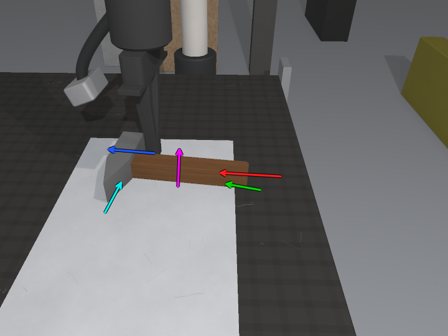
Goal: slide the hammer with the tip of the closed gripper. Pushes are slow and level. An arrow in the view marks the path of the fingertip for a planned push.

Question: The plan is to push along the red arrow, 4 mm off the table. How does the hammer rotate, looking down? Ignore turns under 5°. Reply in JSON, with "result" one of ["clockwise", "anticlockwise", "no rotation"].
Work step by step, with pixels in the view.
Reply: The push goes from [280, 176] to [220, 172].
In the view, it goes mostly left.
The center of mass is at [129, 160]. Projected to the push's height, it's at [130, 167].
The push's line passes through the center of mass.
Pushing left, through the center of mass, slides it with almost no turn.
Answer: {"result": "no rotation"}
